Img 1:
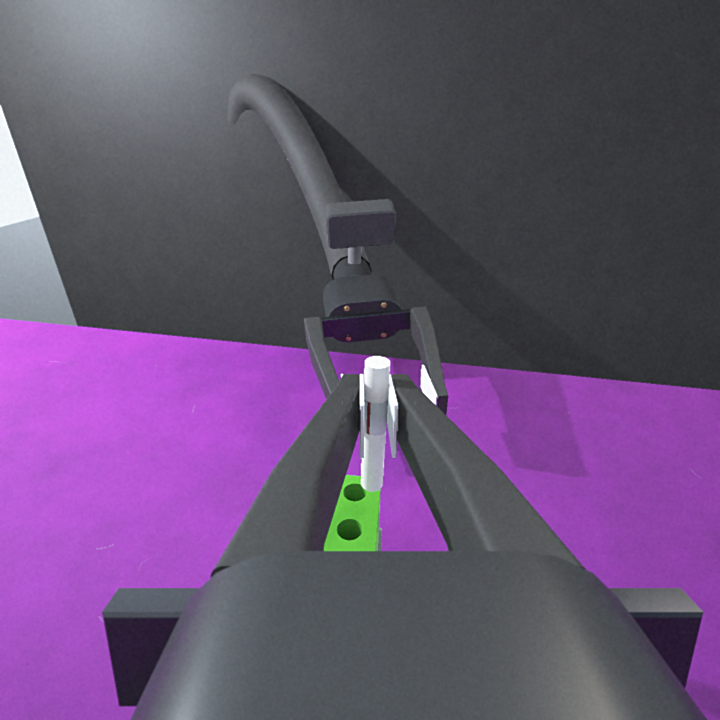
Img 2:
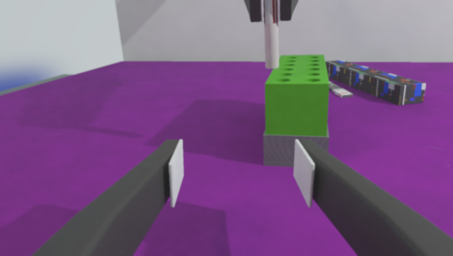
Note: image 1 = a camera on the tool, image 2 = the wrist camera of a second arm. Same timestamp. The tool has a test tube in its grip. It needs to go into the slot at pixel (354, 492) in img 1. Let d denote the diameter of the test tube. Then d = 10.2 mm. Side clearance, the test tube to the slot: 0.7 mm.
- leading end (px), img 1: [371, 484]
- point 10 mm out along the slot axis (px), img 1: [354, 477]
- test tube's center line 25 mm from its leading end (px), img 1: [373, 442]
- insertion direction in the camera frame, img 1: [0.00, 0.87, 0.50]
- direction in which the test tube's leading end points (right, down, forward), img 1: [-0.02, 0.88, 0.47]
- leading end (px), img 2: [272, 67]
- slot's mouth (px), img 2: [283, 80]
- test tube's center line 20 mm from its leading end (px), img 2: [271, 40]
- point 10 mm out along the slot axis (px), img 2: [283, 67]
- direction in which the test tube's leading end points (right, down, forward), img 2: [0.07, 0.93, 0.36]
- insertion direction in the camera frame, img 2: [0.05, 0.94, 0.33]
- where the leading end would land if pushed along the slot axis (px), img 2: [272, 79]
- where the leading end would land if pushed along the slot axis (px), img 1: [371, 498]
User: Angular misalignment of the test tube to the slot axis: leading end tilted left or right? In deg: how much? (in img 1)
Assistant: 1° left
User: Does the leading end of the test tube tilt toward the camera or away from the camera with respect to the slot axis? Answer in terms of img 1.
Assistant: toward
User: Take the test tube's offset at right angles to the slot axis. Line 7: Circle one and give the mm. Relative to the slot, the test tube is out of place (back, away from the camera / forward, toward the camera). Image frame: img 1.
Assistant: Forward, toward the camera, 3.7 mm
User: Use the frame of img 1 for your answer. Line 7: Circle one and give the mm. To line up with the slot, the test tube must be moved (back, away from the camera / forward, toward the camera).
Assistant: Back, away from the camera, 3.7 mm
